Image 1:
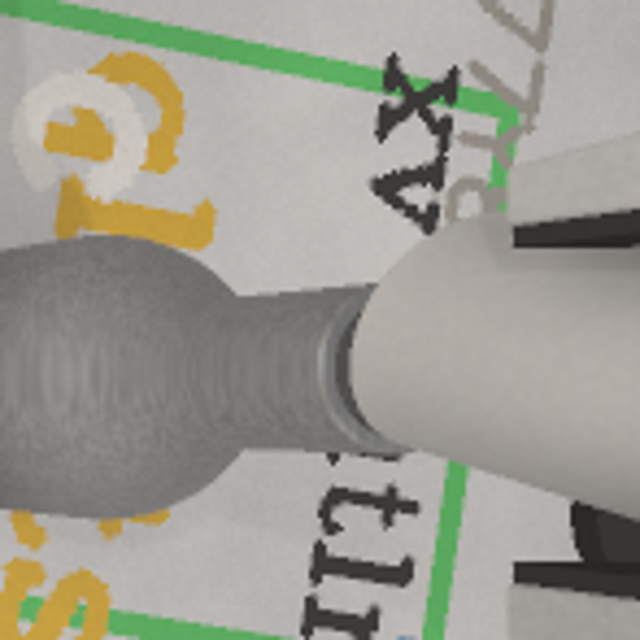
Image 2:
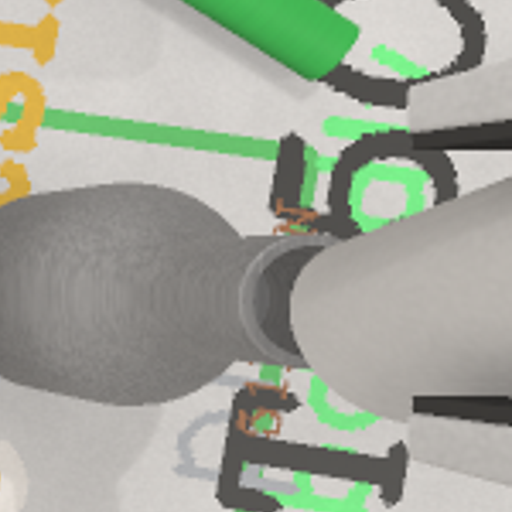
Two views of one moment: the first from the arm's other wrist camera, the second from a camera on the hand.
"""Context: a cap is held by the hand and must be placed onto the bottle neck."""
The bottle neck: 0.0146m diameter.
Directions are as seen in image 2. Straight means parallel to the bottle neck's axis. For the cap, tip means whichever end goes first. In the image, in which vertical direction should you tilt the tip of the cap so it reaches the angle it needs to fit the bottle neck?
Up

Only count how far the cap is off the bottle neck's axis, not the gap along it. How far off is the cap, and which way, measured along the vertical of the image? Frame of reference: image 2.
2.4 mm toward the bottom

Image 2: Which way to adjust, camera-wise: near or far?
Near.

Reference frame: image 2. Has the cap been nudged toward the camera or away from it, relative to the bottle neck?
Away from it

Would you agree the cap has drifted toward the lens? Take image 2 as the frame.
No
